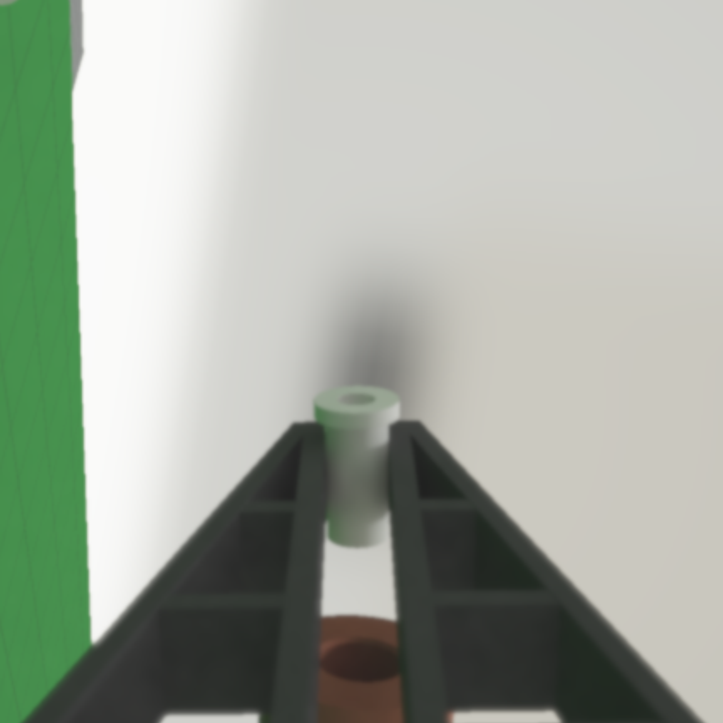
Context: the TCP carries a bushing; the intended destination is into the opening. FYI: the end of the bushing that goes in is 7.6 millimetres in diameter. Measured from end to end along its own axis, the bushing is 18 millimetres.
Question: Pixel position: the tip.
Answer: (357, 535)

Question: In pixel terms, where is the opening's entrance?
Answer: (360, 658)

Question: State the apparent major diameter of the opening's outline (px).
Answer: 85

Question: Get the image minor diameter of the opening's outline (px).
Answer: 41

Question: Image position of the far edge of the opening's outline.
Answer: (362, 639)

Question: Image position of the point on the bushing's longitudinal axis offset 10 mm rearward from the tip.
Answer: (357, 459)

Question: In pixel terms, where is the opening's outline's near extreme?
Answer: (359, 679)

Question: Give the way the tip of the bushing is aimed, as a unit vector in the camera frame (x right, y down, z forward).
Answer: [0.01, 0.95, 0.32]

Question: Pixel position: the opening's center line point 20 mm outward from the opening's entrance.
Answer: (374, 499)

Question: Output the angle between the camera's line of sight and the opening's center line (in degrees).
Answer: 61.9

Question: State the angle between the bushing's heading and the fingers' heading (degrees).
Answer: 90.0

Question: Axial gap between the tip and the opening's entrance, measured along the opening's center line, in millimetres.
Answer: 10 mm

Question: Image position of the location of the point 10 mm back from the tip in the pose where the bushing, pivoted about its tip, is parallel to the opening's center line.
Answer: (364, 459)

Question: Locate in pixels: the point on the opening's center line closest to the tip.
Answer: (367, 577)

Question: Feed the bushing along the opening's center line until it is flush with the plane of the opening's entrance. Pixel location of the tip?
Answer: (351, 611)

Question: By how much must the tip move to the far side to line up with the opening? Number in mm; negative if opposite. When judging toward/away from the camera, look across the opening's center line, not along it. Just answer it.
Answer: -12

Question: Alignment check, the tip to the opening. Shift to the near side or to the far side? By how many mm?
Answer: 12 mm to the near side

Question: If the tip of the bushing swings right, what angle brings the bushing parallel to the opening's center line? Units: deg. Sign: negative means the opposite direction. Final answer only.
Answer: -5.0

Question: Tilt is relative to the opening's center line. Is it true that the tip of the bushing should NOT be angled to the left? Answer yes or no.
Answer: no

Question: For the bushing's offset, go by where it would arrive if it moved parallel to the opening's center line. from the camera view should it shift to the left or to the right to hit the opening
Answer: to the right

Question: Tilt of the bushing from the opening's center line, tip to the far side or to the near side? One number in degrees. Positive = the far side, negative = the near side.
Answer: +1.8

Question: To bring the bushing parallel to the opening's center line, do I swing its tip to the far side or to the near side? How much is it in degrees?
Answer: 1.8° to the near side
